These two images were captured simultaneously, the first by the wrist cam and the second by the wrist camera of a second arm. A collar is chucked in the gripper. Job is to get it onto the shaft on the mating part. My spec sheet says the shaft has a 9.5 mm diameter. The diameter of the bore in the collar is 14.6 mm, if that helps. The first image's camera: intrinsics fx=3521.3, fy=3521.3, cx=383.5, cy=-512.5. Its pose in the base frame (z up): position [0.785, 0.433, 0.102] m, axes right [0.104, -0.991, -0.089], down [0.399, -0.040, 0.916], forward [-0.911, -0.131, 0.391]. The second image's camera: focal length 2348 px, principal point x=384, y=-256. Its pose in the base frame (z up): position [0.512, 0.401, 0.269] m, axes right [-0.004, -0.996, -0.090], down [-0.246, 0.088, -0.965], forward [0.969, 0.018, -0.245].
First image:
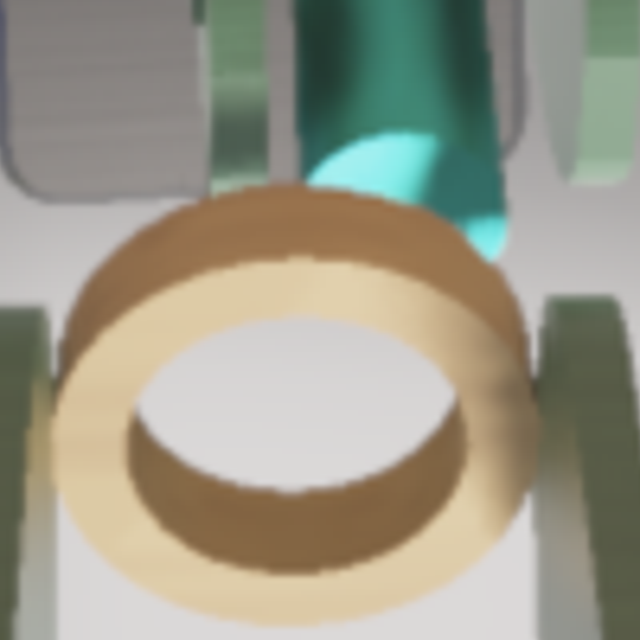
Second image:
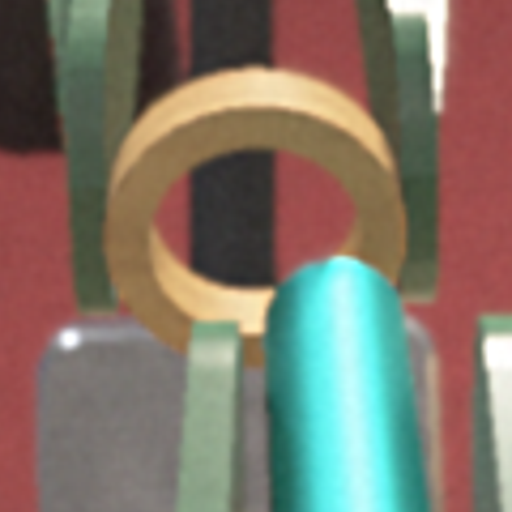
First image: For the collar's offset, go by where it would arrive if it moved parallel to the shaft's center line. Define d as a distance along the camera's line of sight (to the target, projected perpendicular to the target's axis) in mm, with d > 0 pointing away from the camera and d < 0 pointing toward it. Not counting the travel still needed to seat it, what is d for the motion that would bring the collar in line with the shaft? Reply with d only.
-2.3
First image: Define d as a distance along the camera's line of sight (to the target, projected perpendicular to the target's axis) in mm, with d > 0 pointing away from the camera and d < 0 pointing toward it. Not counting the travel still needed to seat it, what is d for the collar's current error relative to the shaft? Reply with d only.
2.3
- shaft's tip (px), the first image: x=403, y=219
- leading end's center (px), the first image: x=294, y=364
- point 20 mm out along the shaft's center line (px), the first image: x=426, y=548
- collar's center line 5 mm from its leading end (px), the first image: x=296, y=446
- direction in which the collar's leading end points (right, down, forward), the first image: [-0.04, -0.48, 0.88]
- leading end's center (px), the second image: x=256, y=241
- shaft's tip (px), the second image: x=333, y=322
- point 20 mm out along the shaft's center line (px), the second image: x=321, y=173
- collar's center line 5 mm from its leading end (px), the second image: x=254, y=204
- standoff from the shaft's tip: 6.5 mm
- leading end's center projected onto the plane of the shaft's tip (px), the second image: x=257, y=293
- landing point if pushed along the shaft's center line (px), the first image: x=292, y=264
